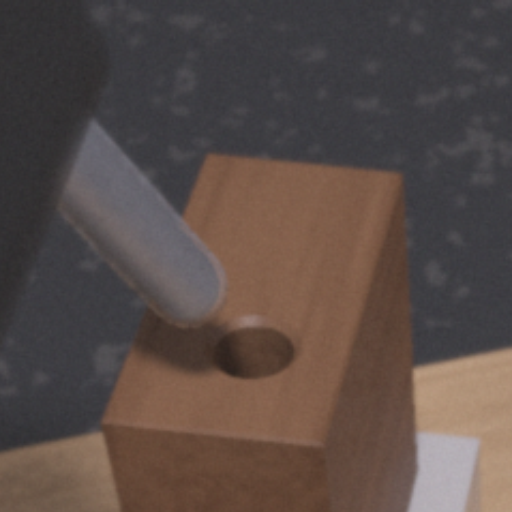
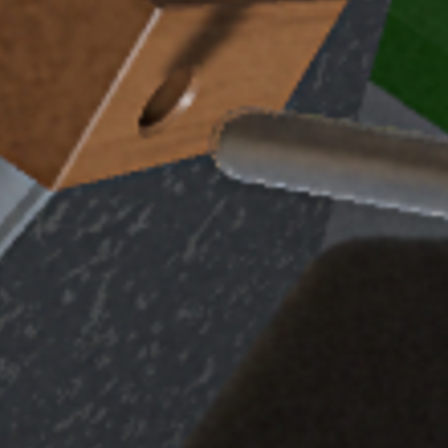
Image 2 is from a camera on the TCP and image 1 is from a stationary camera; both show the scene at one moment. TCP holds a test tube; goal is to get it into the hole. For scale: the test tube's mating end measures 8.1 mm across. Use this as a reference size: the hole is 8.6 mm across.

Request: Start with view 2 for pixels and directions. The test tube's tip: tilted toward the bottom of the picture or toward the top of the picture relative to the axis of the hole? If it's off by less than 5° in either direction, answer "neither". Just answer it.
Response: Down
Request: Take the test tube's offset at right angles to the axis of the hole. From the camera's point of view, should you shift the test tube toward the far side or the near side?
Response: The far side
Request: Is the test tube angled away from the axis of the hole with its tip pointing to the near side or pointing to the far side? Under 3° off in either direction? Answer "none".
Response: Far side
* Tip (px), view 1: (210, 311)
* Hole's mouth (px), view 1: (252, 346)
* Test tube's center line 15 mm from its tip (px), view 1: (117, 210)
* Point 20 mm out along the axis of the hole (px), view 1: (231, 188)
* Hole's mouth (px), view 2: (171, 100)
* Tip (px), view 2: (218, 137)
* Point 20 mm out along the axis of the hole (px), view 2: (312, 198)
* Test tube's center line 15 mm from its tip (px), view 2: (337, 158)
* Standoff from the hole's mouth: 9.4 mm
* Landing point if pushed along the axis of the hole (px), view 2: (150, 90)
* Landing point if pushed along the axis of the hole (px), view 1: (221, 382)
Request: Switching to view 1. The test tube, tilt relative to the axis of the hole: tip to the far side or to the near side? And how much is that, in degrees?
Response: 1.4° to the far side
